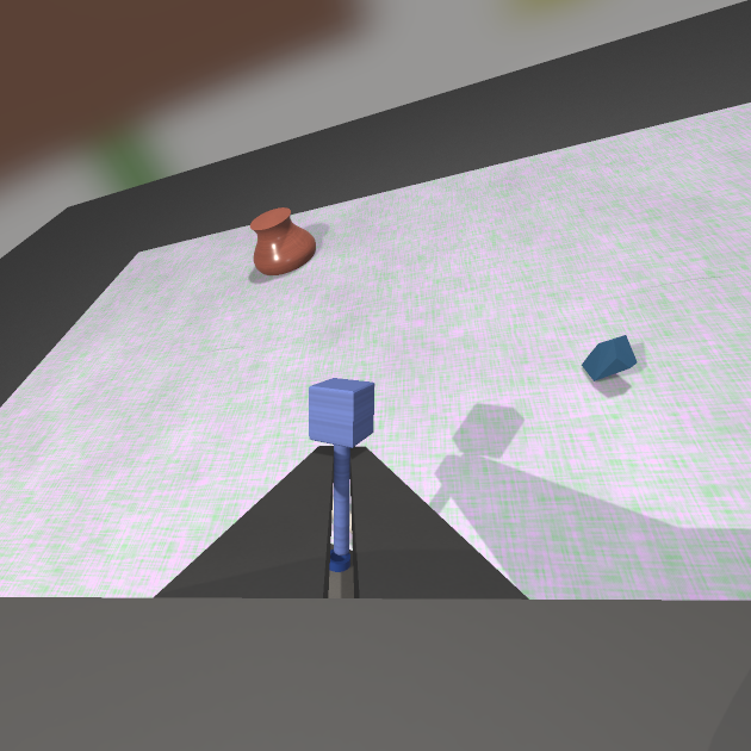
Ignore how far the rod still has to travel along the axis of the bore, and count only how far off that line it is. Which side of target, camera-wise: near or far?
Far.
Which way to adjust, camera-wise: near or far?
Near.
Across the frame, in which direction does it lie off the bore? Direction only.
right
